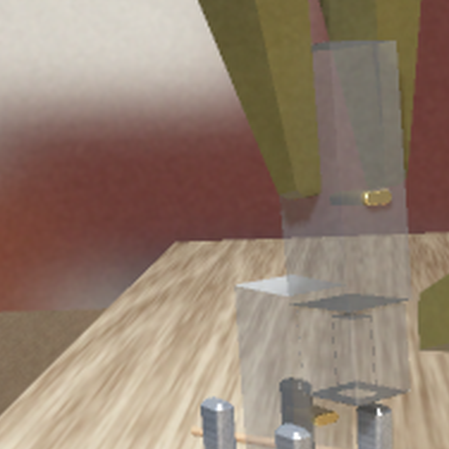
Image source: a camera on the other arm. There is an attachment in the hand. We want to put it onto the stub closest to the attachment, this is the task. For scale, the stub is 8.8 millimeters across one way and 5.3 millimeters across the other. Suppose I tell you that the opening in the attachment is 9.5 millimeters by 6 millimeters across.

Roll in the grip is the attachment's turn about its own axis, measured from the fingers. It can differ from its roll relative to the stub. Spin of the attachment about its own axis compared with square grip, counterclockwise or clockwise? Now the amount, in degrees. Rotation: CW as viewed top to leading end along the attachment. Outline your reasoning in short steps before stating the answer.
Across its leading end, its midline runs from (328, 400) to (384, 385)
Square in the fingers, that would run from (328, 400) to (384, 385)
So it's rolled about 0°
So: 0°

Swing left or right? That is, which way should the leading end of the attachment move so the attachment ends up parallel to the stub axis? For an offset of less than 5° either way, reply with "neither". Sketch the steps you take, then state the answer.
Leading end at (357, 393)
50 mm back along its center line: (340, 171)
If it were straight, that would be at (348, 171)
The difference has a component of 8.8 px left
At about 4.59 px/mm, that's 8.8 / 4.59 = 1.9 mm
Its top leans asin(1.9 / 50) = 2° that way, so its leading end points right
So: neither

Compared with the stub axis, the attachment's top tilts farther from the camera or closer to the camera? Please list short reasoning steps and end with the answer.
If it were straight, the attachment would be seen about 74° from end-on
It's seen about 76° from end-on
Its top leans 76 - 74 = 2° farther from the camera, so its leading end points closer to the camera
So: Farther

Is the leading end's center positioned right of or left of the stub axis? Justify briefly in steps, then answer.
Leading end at (357, 393), stub at (374, 404)
Gap along the axis ≈ 2.7 mm
Pushed straight on, it lands at (357, 404)
Its miss has a component of 16.6 px left
Scale that way ≈ 4.32 px/mm
Offset = 16.6 / 4.32 = 3.8 mm
So: Left
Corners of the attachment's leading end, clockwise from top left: (301, 394), (356, 380), (413, 391), (357, 407)
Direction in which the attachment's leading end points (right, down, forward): [0.07, 0.96, 0.26]
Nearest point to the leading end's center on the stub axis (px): (373, 393)
